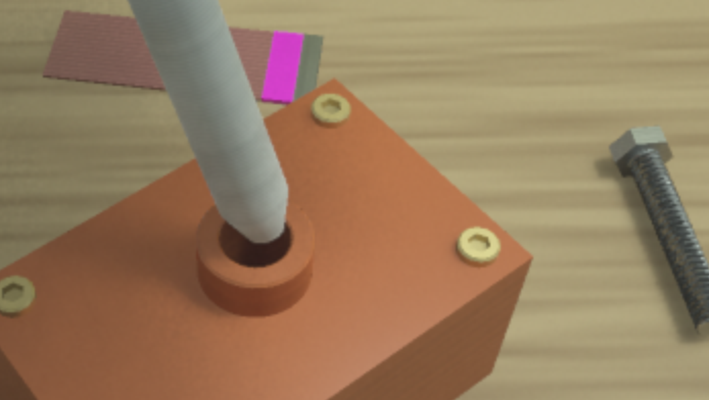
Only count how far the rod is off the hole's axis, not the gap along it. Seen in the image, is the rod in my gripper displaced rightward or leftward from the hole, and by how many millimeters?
Rightward, 1 mm

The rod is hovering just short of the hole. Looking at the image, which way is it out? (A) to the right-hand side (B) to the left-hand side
A

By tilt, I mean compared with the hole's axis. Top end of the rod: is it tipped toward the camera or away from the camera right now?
away

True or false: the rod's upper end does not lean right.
true

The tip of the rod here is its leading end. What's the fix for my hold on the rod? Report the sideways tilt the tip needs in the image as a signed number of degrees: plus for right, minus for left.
-18°

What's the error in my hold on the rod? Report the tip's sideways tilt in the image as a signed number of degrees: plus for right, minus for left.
18°
